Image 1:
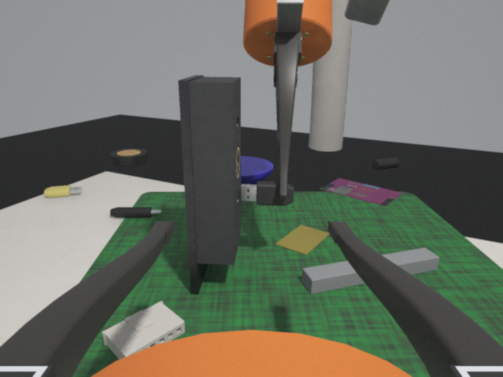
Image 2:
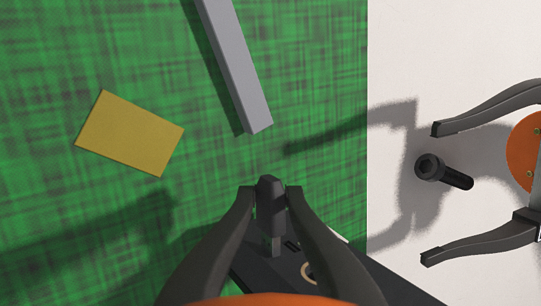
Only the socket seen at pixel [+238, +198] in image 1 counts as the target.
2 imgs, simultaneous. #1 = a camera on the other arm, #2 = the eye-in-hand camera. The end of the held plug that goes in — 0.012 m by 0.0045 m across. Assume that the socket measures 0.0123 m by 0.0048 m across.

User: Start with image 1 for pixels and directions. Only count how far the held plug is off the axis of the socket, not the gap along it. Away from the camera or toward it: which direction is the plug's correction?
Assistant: Toward the camera.
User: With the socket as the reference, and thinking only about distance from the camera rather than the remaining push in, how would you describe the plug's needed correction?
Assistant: Closer to the camera
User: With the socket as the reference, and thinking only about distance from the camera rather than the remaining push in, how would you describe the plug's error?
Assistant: Further from the camera than the target
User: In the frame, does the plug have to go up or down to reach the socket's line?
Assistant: It has to go down in the frame.
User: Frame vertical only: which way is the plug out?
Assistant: Toward the top
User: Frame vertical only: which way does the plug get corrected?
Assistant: Toward the bottom
